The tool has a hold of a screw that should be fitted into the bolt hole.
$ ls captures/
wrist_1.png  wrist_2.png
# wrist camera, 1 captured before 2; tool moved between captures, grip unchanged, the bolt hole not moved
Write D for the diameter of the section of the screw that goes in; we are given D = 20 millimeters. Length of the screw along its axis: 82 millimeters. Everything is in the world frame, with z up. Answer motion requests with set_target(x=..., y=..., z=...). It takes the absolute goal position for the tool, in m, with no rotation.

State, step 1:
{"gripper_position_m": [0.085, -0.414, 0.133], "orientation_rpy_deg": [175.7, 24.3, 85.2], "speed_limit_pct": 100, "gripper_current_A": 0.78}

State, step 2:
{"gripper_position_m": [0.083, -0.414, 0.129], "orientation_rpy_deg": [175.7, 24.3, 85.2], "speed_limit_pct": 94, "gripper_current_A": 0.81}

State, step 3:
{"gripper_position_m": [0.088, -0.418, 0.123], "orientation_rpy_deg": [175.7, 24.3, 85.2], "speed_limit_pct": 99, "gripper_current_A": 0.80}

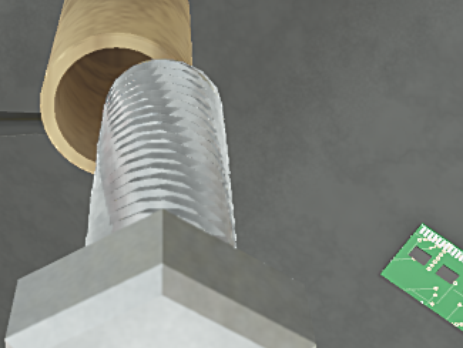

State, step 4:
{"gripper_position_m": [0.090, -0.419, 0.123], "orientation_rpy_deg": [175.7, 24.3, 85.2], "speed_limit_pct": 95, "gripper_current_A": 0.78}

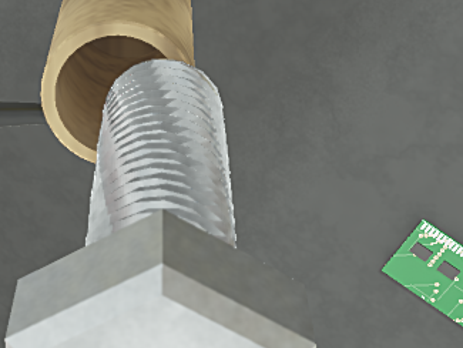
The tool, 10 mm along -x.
set_target(x=0.080, y=-0.419, z=0.123)
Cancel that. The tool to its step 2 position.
set_target(x=0.083, y=-0.414, z=0.129)
